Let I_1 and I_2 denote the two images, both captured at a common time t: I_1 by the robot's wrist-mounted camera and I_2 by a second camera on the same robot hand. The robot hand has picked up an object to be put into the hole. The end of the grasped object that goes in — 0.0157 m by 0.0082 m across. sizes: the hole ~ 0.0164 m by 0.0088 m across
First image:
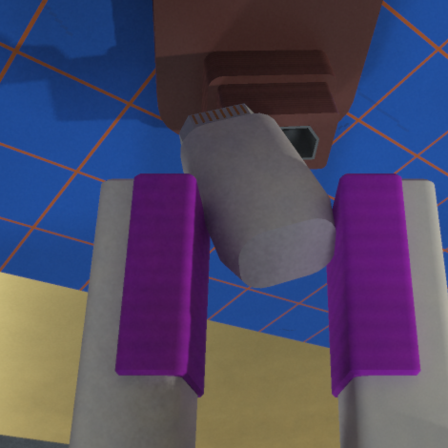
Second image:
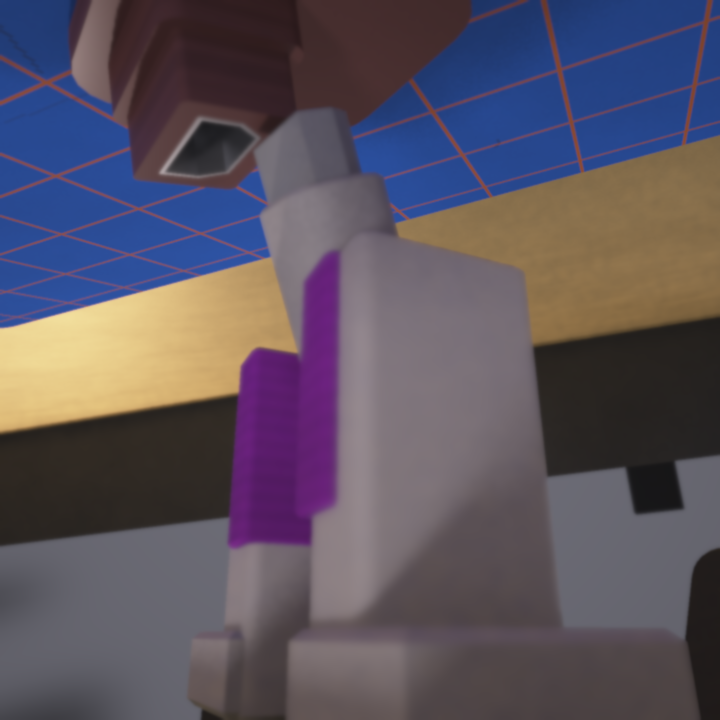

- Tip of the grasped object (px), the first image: (218, 127)
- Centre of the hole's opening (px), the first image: (278, 144)
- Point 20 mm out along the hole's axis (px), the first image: (298, 218)
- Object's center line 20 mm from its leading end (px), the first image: (249, 184)
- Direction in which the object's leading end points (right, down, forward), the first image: [-0.33, -0.61, 0.72]
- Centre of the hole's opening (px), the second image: (211, 151)
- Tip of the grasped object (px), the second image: (300, 127)
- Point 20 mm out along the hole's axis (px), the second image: (227, 286)
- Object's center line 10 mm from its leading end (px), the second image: (320, 201)
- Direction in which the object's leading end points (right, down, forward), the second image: [-0.26, -0.96, -0.12]
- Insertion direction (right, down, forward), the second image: [-0.14, -0.98, 0.13]
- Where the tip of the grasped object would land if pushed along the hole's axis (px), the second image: (298, 114)
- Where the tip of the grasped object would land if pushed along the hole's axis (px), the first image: (217, 120)

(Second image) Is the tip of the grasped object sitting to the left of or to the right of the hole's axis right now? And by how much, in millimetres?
13 mm right

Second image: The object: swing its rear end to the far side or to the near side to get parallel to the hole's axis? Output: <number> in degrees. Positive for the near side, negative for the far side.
13

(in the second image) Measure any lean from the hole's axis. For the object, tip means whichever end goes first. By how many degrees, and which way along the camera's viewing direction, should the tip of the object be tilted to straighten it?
13° away from the camera

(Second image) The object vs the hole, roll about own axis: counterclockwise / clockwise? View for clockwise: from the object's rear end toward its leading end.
Counterclockwise

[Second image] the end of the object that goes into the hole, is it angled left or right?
left

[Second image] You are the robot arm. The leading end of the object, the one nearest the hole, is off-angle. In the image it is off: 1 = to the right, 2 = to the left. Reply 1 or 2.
2

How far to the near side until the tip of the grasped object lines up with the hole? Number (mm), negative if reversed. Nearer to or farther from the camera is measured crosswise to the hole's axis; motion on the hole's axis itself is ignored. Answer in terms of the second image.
-9
